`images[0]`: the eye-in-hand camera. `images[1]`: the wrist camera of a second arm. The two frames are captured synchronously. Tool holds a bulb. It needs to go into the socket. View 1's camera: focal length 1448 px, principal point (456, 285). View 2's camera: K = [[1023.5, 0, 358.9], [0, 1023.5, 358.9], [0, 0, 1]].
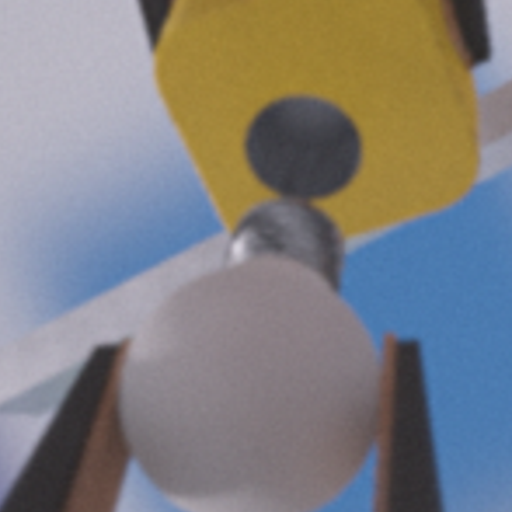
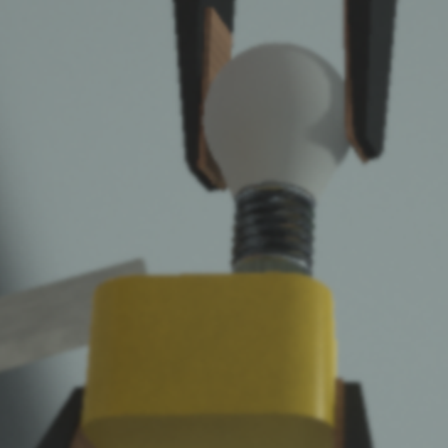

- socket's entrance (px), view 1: (303, 149)
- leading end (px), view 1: (289, 245)
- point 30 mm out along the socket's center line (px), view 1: (277, 301)
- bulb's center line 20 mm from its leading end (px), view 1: (262, 356)
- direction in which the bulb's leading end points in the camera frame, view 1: [0.02, -0.53, 0.85]
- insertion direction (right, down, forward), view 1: [-0.01, -0.53, 0.85]
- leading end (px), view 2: (271, 276)
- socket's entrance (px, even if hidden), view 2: (246, 329)
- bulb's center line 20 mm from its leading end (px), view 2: (277, 155)
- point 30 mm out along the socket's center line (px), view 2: (251, 138)
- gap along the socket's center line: 10.3 mm
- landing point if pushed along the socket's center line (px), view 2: (270, 343)
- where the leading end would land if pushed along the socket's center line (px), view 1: (297, 196)
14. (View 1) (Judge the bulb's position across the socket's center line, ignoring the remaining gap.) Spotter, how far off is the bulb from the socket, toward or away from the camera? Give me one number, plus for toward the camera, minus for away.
-5.8 mm
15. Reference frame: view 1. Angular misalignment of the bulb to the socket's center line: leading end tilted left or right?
right
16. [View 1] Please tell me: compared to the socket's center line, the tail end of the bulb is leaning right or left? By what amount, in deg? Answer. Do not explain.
1.9° left
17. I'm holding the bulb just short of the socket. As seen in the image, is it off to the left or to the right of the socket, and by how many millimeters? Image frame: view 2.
To the right, 3.3 mm
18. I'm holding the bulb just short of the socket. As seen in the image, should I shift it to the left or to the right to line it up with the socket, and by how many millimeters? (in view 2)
To the left, 3.3 mm
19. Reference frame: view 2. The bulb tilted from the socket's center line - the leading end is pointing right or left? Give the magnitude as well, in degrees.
1.8° left
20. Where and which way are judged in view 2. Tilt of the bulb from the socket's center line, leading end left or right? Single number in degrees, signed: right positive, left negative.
-1.8
